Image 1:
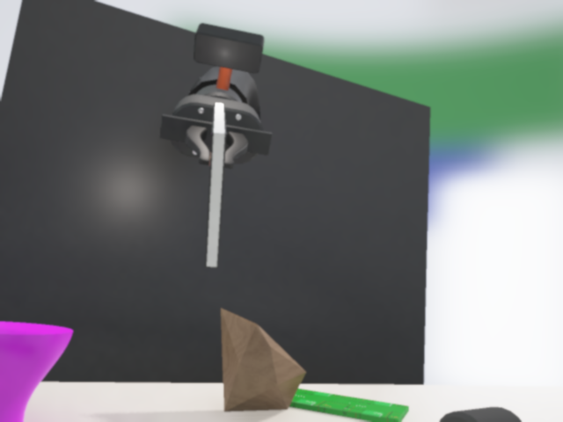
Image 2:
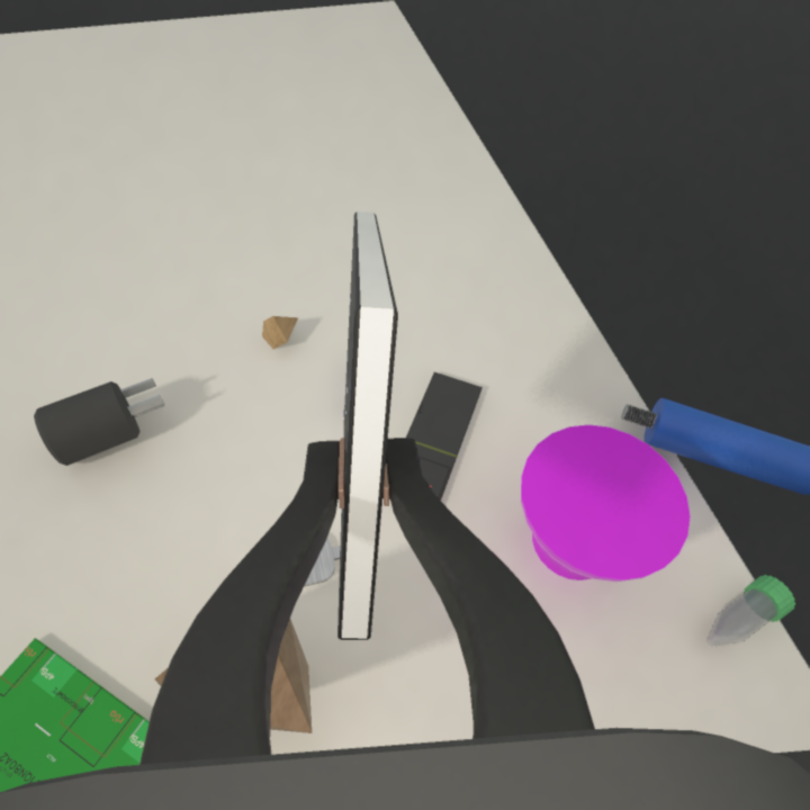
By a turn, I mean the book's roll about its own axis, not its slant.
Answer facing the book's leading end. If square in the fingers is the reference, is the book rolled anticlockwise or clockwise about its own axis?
Anticlockwise
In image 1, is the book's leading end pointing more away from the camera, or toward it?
Toward
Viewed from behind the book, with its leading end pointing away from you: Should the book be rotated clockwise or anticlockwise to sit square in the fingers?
Anticlockwise
